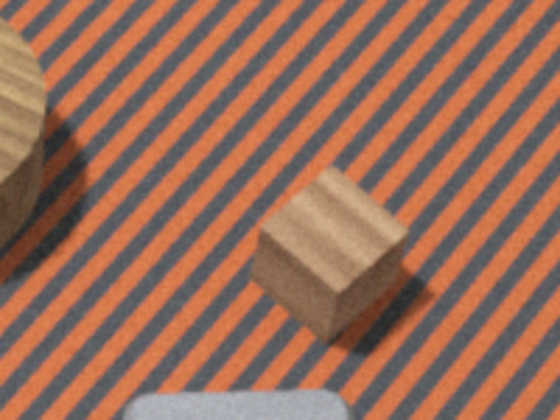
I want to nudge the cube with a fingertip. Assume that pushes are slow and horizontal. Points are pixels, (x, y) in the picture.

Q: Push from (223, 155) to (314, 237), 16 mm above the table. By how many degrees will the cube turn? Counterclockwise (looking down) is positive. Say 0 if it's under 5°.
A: 0
